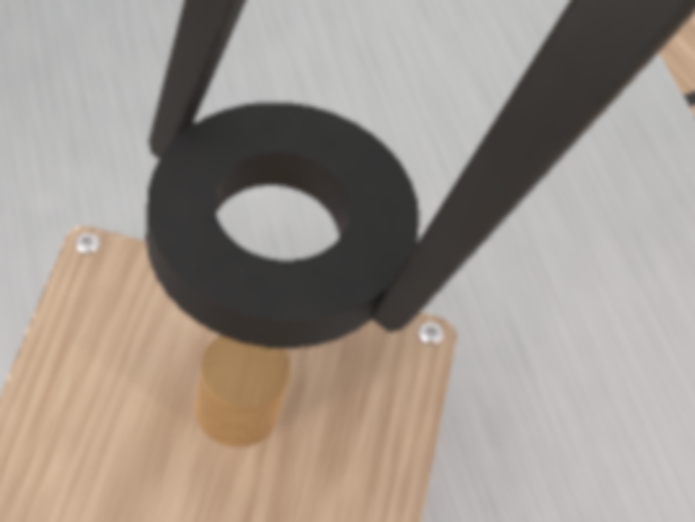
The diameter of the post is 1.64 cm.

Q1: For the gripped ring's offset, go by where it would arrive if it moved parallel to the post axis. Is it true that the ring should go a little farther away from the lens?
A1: No

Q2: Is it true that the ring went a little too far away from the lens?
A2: Yes
